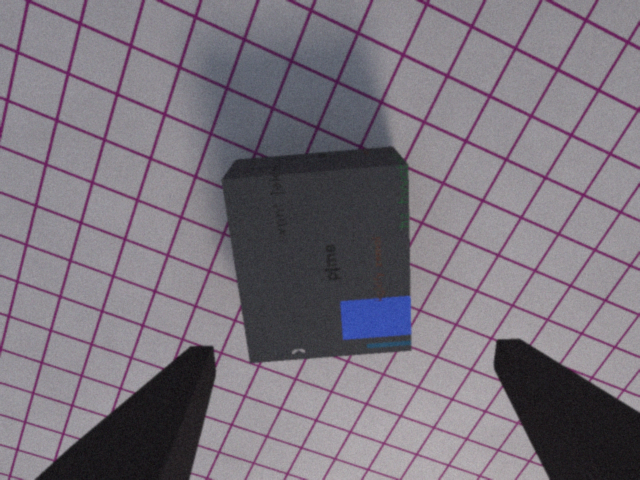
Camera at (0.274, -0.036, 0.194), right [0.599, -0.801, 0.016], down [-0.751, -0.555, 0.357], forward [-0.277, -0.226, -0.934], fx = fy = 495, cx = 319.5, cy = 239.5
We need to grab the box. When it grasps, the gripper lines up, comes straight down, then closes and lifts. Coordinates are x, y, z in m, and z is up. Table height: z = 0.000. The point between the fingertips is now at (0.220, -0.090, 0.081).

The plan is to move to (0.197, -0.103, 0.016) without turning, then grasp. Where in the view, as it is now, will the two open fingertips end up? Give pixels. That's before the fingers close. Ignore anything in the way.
(240, 319) and (423, 315)

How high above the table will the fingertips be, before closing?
0.016 m

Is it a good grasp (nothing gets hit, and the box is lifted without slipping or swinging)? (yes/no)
yes

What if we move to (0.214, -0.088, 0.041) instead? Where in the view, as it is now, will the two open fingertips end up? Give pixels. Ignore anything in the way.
(219, 299) and (436, 295)

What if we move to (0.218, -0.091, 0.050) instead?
(232, 308) and (460, 303)
